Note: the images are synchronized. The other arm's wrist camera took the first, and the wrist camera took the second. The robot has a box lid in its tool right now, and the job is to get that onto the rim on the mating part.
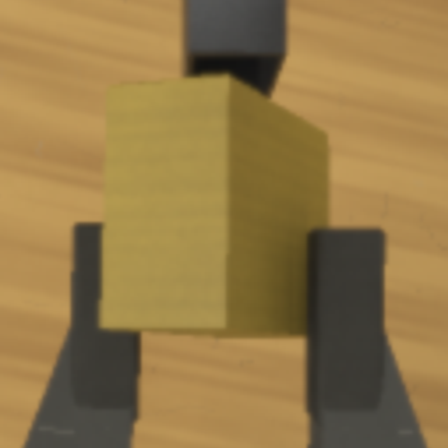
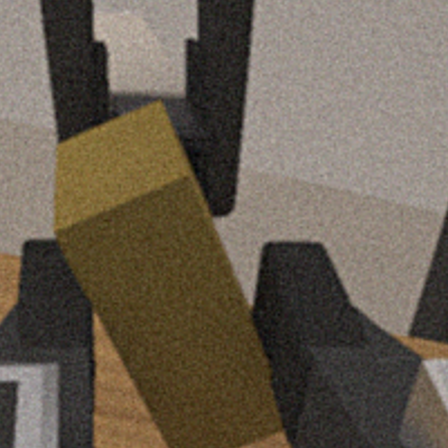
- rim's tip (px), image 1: (229, 88)
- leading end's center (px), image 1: (227, 110)
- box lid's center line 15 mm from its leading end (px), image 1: (225, 240)
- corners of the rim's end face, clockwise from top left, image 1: (188, 51), (287, 52), (263, 118), (181, 117)
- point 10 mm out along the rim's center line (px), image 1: (229, 171)
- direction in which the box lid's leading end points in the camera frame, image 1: [0.01, -0.99, 0.15]
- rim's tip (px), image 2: (159, 241)
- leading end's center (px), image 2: (160, 232)
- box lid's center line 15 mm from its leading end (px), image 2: (173, 288)
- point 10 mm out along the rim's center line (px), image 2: (168, 274)
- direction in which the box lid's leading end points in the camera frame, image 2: [-0.05, -0.46, 0.89]
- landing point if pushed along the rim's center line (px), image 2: (157, 222)
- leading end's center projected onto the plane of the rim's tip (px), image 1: (227, 81)
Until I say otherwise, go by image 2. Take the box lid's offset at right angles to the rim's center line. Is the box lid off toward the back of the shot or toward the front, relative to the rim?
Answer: Toward the front
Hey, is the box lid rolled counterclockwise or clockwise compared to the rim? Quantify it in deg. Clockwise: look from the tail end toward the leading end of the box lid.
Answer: 25.9° counterclockwise
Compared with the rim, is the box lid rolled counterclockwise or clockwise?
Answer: counterclockwise
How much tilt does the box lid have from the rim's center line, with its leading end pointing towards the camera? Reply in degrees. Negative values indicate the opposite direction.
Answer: 1.9
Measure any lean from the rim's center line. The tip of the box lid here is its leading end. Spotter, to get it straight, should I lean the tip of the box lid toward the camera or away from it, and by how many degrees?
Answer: Away from the camera, 1.9°
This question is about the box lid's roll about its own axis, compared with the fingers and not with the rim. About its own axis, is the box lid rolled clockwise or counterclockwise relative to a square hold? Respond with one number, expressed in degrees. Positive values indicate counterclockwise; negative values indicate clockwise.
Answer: 25.9
